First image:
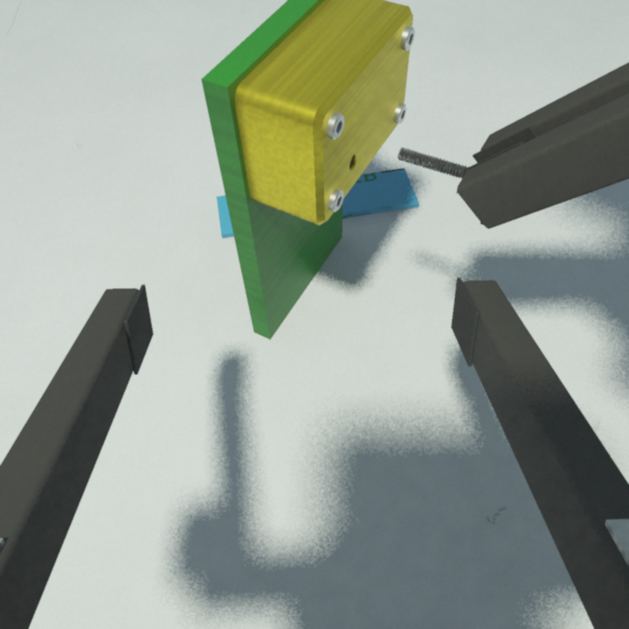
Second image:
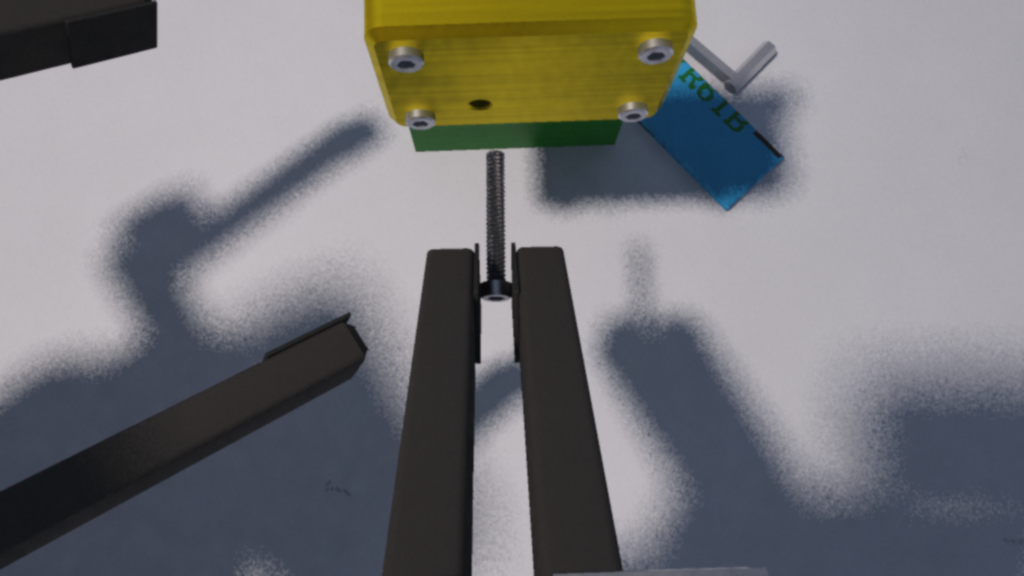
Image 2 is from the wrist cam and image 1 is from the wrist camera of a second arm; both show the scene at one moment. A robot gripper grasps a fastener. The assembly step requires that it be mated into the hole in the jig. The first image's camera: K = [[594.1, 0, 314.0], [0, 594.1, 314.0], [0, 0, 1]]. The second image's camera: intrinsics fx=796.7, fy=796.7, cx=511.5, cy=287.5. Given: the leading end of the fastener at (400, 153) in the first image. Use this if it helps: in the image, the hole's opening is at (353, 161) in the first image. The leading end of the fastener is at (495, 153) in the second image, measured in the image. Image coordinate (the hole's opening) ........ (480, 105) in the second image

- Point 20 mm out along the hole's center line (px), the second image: (484, 224)
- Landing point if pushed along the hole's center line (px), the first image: (358, 140)

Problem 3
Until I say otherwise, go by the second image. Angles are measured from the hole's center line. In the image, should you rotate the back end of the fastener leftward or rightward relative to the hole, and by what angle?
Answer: Rightward, 2°

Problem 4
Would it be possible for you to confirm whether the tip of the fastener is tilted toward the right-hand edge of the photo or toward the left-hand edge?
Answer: It is tilted toward the right-hand edge.
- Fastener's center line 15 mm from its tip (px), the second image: (495, 246)
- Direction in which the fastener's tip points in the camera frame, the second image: [-0.01, -0.96, 0.27]

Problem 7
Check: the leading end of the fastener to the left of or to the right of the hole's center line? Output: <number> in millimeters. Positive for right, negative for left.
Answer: 2.1

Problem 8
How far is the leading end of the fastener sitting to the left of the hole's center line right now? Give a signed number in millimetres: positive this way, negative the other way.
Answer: -2.1

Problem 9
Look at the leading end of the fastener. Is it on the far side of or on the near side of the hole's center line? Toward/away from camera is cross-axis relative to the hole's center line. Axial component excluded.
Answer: Near side

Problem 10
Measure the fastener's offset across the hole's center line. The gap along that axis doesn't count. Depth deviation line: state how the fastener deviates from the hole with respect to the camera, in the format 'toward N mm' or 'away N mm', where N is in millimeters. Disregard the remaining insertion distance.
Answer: toward 4.6 mm
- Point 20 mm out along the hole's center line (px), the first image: (435, 189)
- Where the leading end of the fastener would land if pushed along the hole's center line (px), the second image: (492, 91)
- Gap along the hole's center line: 10.3 mm
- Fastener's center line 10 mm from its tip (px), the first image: (442, 166)

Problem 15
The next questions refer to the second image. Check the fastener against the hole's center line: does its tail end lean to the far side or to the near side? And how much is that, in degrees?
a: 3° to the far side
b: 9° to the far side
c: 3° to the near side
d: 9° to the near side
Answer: c

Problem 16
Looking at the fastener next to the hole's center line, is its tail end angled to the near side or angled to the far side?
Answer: Near side
